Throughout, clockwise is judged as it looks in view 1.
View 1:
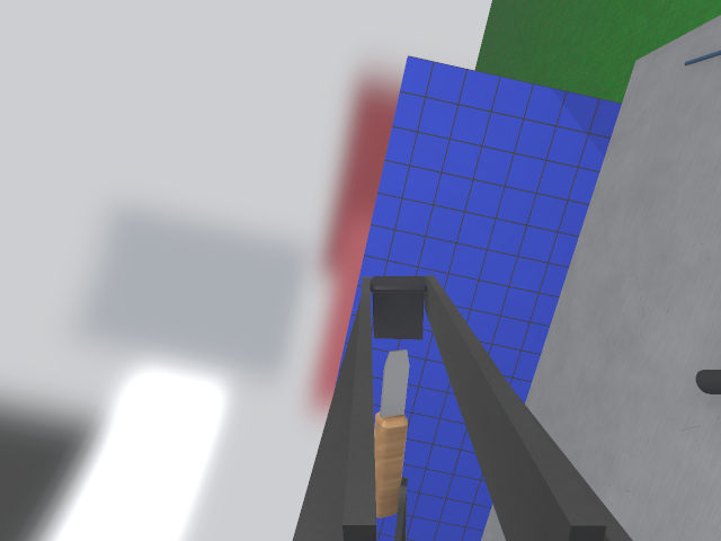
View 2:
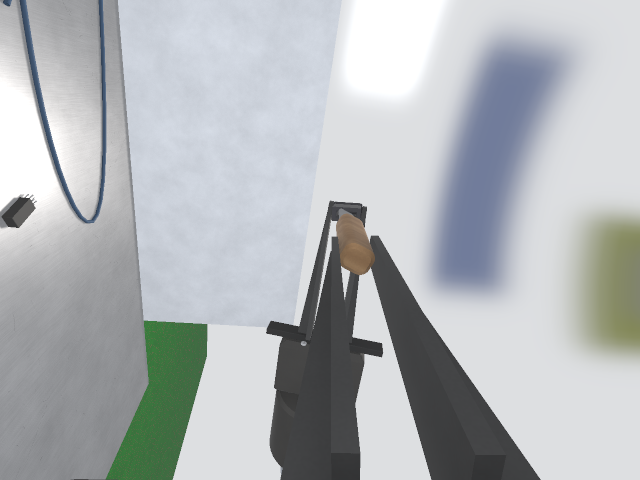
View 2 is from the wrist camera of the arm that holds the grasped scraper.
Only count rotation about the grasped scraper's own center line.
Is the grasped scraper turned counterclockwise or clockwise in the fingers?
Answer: counterclockwise
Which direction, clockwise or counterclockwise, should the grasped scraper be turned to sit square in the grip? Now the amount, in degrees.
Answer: clockwise, 30°
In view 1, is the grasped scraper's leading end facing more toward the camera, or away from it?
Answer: toward
